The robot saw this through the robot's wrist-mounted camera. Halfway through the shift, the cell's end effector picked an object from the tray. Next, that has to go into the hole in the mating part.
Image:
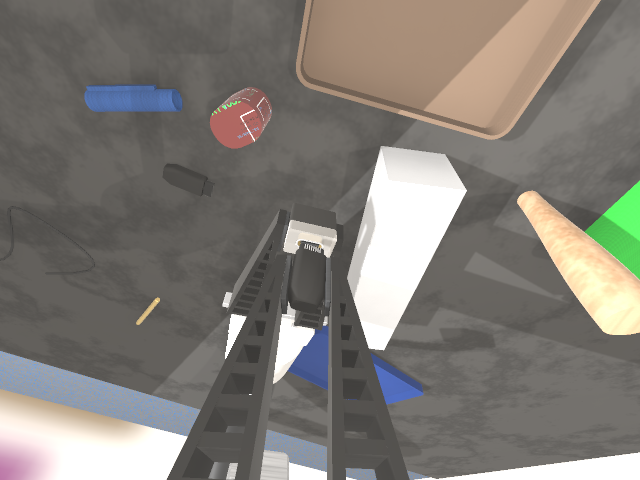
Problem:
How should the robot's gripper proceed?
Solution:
Swing the object's rear end 3° right, pivoting on its tip. Twist it 3° counterclockwise, as seen from its rear end. Move the object 1.3 mm left and 5.6 mm to the far side. Then slide it straight in.
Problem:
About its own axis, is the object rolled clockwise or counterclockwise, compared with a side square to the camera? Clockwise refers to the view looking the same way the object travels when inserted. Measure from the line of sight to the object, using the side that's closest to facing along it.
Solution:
clockwise
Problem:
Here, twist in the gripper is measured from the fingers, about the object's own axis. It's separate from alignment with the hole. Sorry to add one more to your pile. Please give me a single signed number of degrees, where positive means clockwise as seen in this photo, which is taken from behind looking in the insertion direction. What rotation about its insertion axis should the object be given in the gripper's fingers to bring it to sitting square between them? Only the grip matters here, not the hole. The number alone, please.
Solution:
-16
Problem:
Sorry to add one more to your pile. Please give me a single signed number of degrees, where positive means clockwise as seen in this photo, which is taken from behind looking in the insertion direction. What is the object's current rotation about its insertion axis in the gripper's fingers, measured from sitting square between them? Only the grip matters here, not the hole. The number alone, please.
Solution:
16
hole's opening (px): (309, 245)
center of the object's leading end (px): (311, 248)
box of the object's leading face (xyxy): [299, 242, 324, 253]
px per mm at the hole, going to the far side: 1.3
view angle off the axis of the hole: 43°
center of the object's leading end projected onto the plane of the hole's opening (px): (312, 237)
